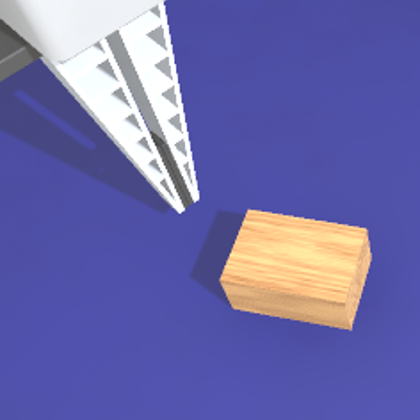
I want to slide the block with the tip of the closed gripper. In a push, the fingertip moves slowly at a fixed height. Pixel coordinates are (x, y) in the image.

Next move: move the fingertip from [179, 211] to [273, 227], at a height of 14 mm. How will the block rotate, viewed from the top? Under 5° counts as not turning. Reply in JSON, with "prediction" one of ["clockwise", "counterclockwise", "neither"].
{"prediction": "clockwise"}
